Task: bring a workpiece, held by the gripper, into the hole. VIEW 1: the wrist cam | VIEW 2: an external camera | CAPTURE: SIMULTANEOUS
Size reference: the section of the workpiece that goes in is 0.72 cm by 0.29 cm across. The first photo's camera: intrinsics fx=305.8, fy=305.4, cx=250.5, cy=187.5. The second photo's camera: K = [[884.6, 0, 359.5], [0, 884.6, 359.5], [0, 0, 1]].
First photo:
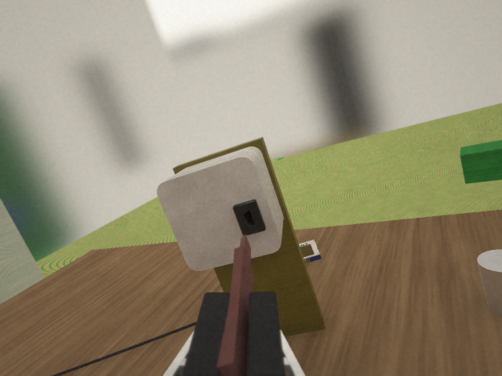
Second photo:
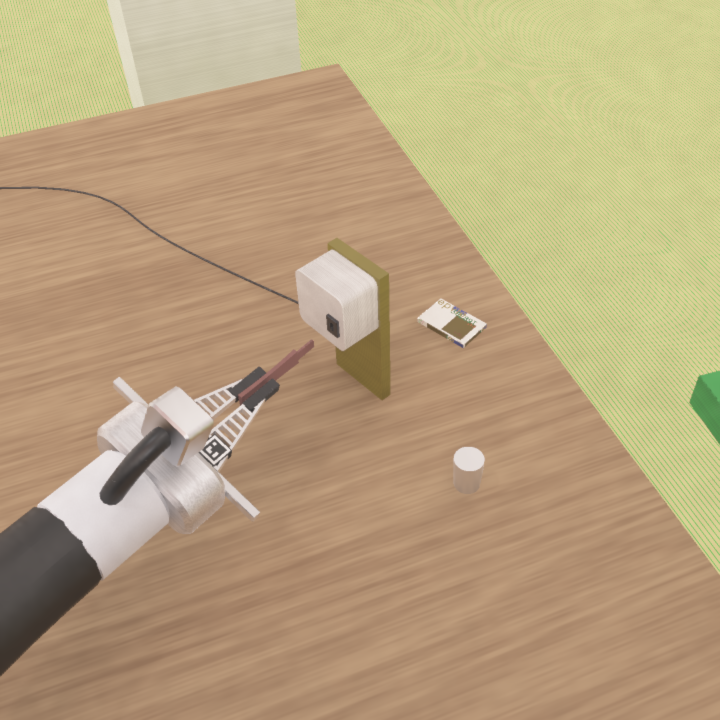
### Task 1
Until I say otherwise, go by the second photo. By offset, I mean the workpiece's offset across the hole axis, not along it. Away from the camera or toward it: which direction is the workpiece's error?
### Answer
Away from the camera.
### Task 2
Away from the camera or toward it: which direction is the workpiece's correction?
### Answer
Toward the camera.
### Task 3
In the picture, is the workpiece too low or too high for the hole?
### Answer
It's too low in the picture.
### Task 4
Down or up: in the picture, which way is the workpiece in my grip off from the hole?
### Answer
down
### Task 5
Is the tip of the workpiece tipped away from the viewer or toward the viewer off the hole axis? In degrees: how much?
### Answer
5° away
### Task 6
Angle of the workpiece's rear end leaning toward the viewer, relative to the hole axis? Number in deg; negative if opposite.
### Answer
5
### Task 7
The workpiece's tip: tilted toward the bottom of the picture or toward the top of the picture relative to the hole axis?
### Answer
up
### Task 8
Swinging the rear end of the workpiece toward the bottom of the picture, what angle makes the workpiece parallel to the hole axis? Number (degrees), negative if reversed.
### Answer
-6
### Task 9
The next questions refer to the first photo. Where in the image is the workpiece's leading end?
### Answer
(245, 242)
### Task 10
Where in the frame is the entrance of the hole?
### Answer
(249, 219)
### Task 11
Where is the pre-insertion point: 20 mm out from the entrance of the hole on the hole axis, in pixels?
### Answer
(242, 236)
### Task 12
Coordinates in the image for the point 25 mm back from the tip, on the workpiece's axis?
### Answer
(243, 271)
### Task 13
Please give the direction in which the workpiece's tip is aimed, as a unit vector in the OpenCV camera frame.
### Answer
[0.01, -0.24, 0.97]
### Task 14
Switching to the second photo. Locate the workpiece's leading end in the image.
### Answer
(312, 342)
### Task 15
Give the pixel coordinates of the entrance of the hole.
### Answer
(331, 326)
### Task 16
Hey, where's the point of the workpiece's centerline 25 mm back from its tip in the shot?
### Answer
(288, 362)
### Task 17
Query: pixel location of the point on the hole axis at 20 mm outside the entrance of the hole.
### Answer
(310, 340)
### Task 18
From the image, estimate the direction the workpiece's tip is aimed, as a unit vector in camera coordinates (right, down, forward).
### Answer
[0.65, -0.57, 0.50]
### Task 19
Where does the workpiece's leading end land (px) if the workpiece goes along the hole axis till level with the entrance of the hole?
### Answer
(331, 330)
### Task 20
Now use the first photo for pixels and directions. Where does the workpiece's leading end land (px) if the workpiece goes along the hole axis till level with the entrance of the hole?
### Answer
(251, 225)
